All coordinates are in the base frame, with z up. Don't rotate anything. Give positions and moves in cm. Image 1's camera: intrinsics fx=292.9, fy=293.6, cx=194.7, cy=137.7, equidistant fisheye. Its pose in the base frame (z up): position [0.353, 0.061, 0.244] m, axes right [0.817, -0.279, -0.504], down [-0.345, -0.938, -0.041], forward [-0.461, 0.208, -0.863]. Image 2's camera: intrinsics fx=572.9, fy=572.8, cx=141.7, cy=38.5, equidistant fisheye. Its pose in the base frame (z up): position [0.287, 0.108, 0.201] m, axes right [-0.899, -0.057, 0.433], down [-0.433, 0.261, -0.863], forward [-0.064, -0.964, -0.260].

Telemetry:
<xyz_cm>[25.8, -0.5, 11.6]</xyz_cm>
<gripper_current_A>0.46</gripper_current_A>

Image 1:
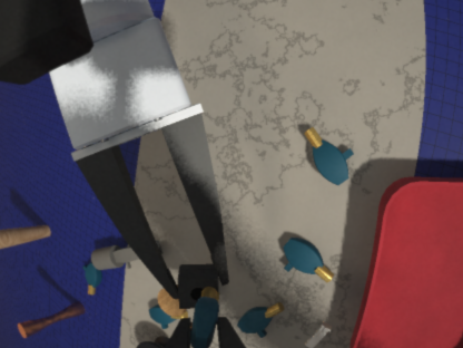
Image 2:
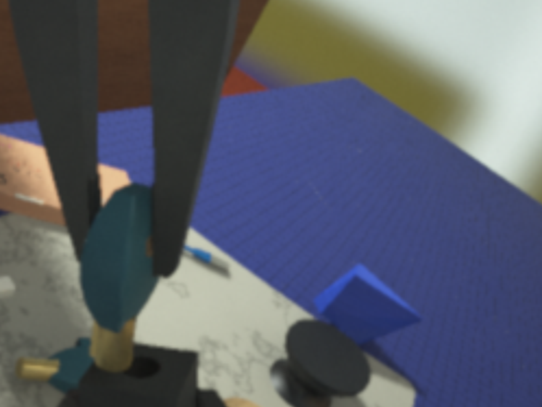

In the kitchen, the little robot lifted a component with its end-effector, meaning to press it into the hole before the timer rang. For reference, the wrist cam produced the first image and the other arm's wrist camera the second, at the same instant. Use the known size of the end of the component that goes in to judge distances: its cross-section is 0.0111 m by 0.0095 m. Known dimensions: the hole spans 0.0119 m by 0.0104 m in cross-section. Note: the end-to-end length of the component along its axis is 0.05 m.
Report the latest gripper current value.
0.46 A
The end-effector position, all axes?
[25.8, -0.5, 11.6]
